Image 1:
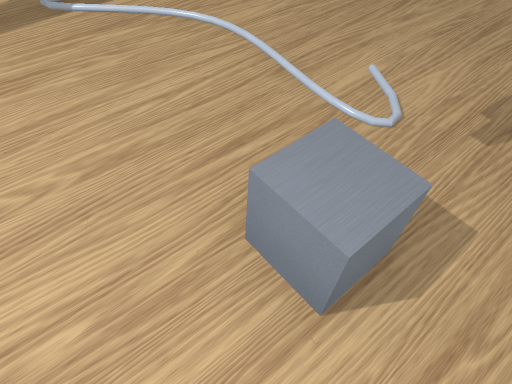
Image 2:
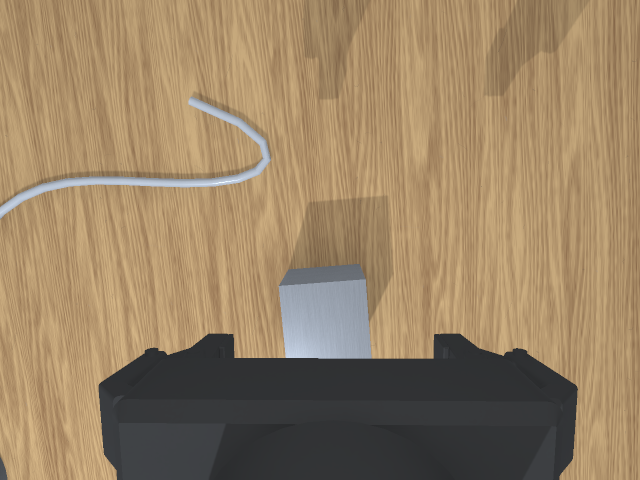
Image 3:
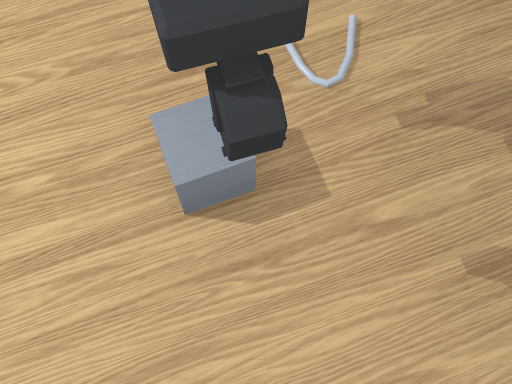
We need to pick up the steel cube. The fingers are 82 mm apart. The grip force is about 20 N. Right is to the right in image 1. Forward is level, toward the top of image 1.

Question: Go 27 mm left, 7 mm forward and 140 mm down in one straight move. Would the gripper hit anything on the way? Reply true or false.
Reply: true
